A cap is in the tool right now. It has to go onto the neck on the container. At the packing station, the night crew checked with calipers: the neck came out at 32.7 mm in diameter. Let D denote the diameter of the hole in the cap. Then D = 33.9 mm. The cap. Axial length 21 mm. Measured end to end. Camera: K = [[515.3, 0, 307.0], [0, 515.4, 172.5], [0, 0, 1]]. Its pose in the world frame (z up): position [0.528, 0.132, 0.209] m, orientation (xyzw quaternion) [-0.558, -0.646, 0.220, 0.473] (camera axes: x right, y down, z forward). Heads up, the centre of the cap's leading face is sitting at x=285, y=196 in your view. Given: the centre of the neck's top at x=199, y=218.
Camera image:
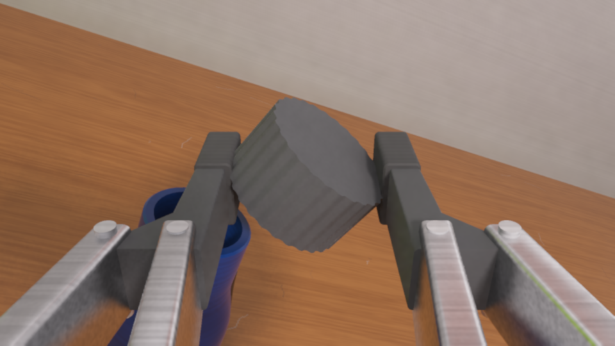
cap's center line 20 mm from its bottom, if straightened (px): x=310, y=139

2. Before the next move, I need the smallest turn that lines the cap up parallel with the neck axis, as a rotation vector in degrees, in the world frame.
[17, -5, 0]
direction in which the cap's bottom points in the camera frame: [-0.63, 0.64, 0.44]

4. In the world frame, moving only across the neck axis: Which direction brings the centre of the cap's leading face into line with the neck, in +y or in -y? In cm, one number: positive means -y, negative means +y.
2.1
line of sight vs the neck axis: 54°

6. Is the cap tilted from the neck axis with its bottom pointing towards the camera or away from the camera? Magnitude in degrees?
away, 2°

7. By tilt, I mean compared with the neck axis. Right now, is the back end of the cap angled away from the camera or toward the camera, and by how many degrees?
Toward the camera, 2 degrees
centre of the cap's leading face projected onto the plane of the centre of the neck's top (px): x=266, y=238

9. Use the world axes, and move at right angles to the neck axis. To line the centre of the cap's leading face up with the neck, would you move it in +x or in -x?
-x

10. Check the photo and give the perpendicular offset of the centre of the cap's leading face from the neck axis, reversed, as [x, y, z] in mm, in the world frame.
[-0.9, -21.1, 0.0]
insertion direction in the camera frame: [-0.37, 0.81, 0.46]

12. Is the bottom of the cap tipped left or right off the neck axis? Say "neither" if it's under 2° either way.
left

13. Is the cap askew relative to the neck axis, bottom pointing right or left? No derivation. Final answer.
left

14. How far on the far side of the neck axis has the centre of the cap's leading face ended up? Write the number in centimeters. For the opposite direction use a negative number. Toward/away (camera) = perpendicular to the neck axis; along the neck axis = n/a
0.3

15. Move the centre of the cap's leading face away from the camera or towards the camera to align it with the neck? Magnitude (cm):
towards, 0.3 cm
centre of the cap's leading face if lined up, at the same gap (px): x=214, y=175
